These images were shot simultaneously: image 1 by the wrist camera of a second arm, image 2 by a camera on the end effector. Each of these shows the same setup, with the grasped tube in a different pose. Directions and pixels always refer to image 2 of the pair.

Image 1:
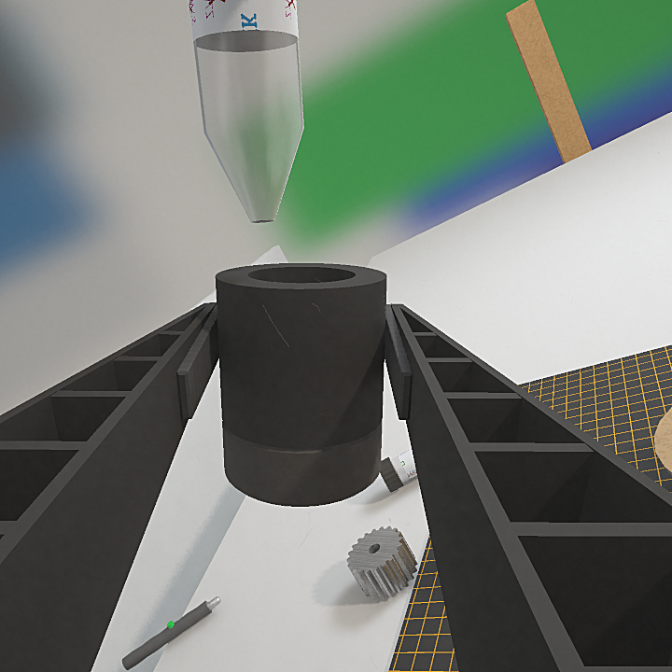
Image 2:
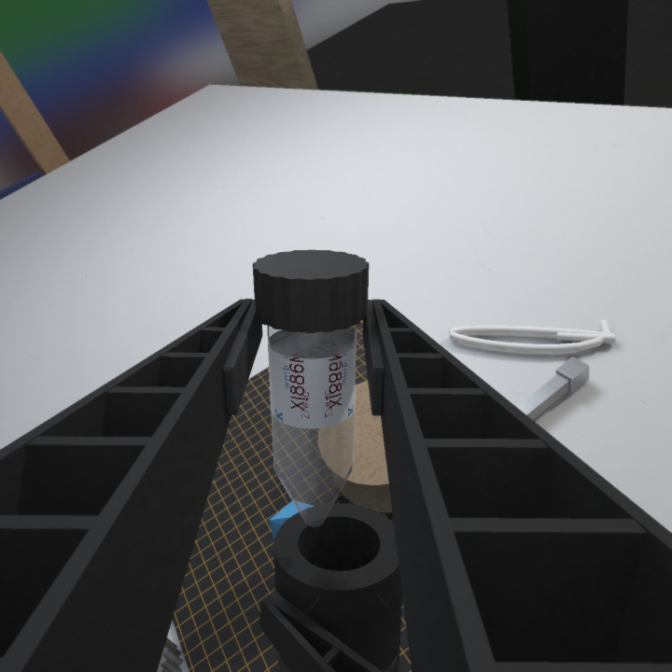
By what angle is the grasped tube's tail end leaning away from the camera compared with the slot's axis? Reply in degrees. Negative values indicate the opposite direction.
-4

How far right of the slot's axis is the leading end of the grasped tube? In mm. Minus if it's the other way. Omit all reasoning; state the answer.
-7

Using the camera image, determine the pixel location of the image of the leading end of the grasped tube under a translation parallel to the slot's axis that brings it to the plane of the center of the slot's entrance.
[314, 555]

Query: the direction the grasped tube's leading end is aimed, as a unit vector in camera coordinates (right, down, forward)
[0.00, 0.93, 0.37]

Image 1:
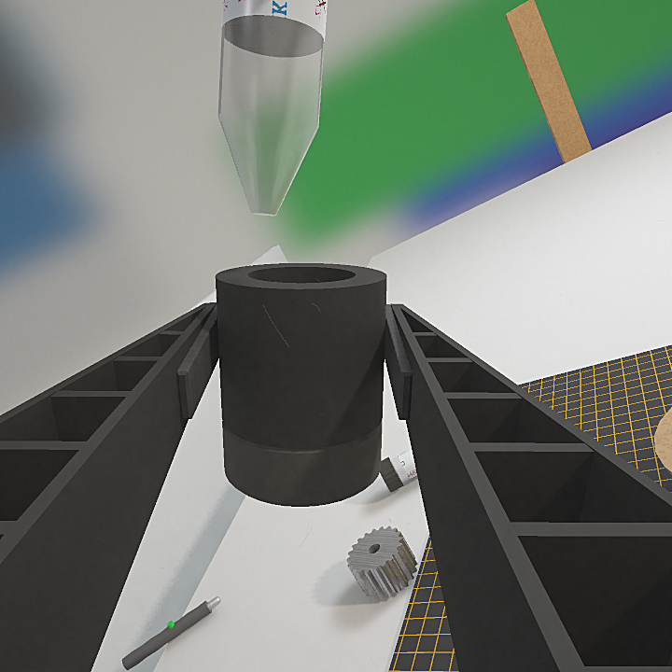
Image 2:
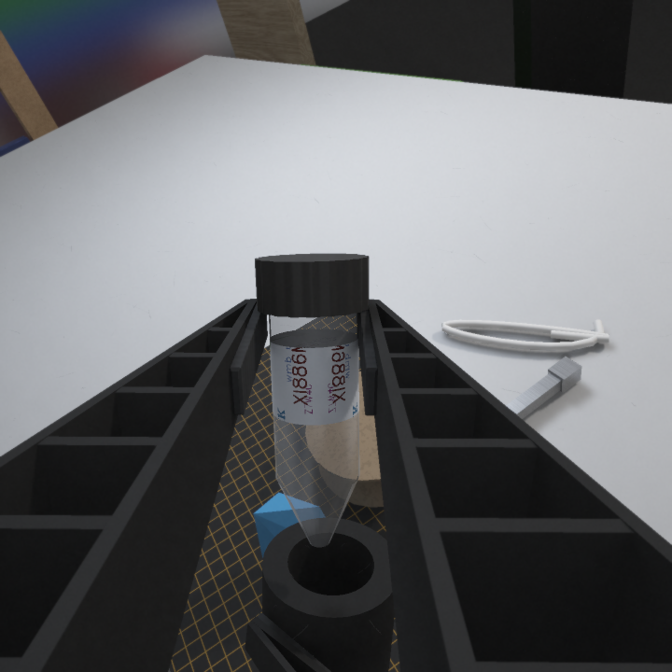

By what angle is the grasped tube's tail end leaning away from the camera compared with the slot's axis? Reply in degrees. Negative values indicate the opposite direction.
8

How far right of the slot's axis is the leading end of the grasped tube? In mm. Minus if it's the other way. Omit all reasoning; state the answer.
-3

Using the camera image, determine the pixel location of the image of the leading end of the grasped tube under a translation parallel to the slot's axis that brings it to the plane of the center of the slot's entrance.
[317, 581]

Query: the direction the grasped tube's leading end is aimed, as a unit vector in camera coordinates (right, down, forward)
[0.02, 0.98, 0.21]

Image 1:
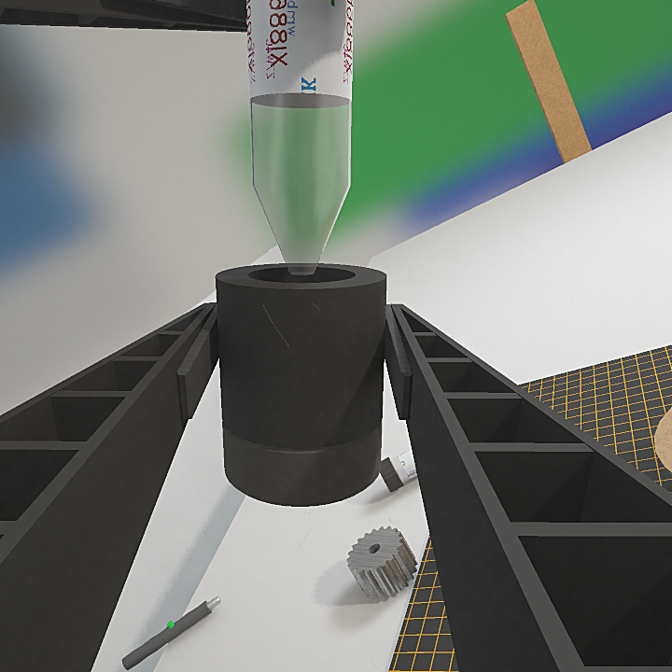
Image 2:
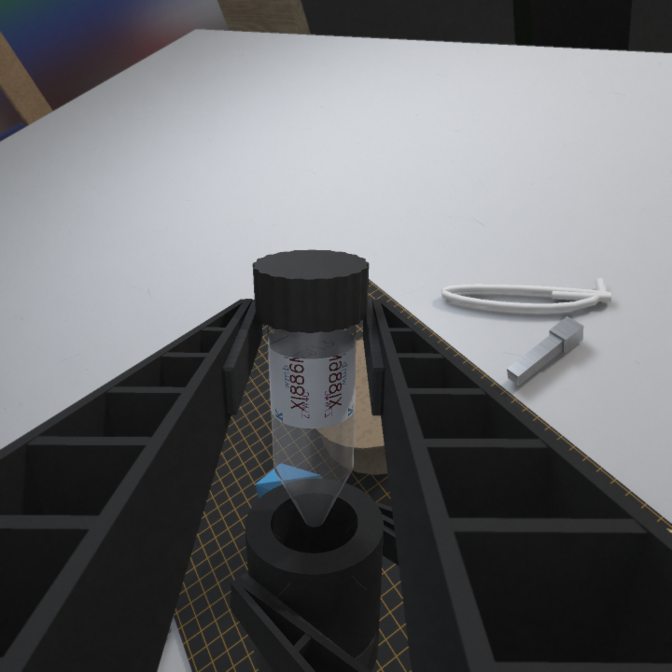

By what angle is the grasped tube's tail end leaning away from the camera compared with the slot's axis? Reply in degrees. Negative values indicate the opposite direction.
0

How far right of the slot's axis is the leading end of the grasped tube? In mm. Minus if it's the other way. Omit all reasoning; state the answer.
0

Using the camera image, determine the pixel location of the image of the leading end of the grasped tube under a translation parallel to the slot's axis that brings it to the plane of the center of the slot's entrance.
[314, 520]

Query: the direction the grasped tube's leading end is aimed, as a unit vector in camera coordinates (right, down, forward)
[0.00, 0.93, 0.37]

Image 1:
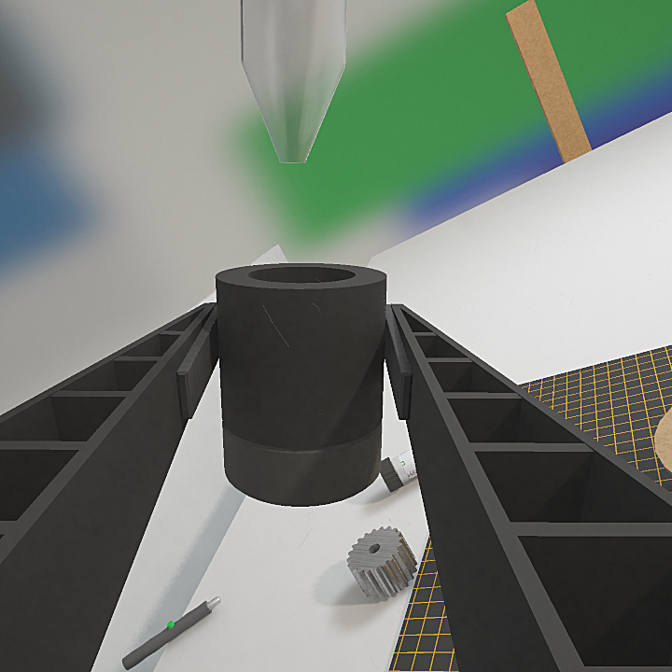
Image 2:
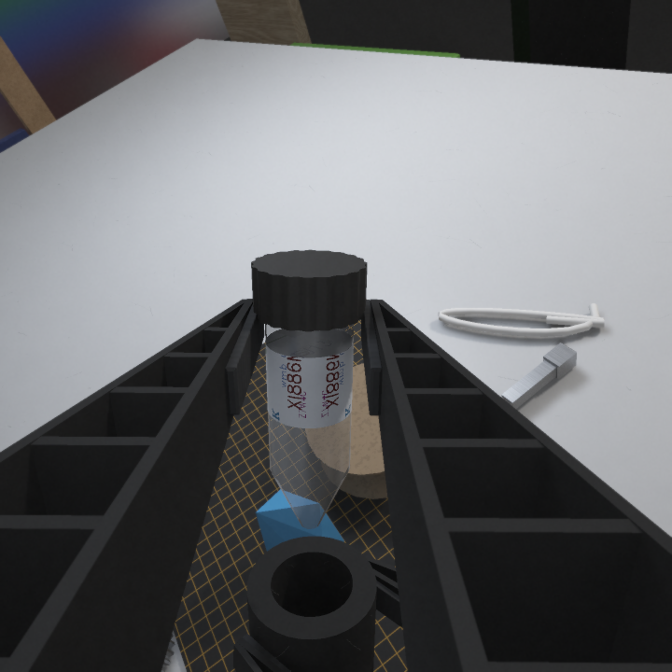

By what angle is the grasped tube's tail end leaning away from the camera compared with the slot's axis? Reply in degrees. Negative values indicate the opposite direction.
1

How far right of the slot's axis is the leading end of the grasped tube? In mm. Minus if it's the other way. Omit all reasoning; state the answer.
0

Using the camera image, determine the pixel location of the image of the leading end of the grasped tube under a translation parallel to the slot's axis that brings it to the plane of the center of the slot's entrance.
[311, 588]

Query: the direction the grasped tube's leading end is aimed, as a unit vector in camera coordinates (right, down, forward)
[-0.01, 0.93, 0.36]
